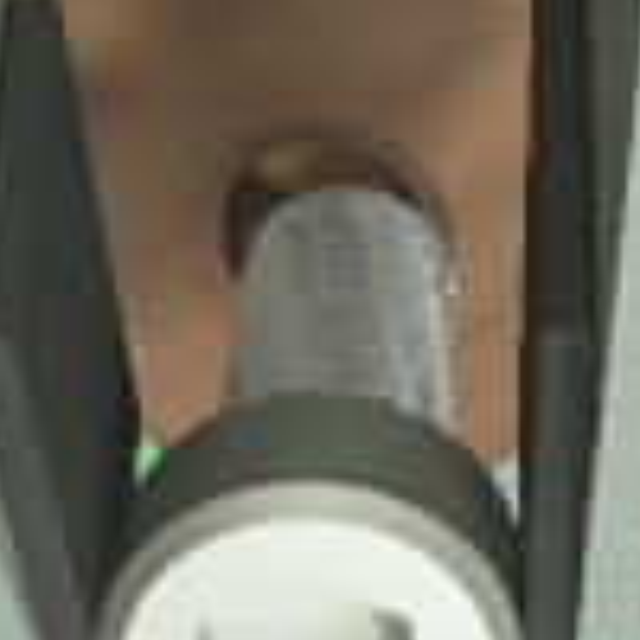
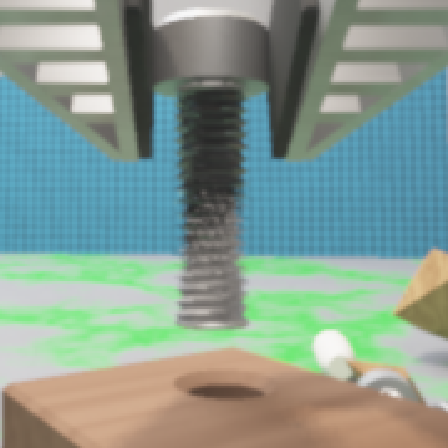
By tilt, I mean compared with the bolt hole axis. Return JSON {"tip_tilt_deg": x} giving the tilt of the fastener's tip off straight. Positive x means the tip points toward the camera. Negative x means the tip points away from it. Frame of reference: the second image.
{"tip_tilt_deg": 3}
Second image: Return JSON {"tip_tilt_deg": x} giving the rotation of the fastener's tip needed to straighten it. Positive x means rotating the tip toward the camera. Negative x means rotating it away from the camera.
{"tip_tilt_deg": -3}
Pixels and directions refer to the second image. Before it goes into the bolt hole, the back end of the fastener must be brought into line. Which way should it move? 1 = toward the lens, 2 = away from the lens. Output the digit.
1
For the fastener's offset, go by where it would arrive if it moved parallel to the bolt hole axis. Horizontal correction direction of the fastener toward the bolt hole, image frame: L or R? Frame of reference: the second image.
R
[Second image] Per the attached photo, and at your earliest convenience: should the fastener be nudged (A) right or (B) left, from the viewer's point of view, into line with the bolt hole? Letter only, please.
A
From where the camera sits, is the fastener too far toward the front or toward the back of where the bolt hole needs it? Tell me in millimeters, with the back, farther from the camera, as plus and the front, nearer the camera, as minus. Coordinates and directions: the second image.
-1.2 mm
